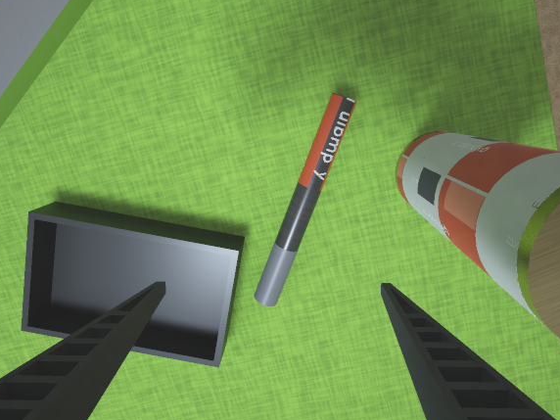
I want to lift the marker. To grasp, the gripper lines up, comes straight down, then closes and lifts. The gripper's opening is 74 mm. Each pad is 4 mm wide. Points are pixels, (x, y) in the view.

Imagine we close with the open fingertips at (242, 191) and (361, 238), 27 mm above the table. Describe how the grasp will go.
The fingers miss it, and close on air.
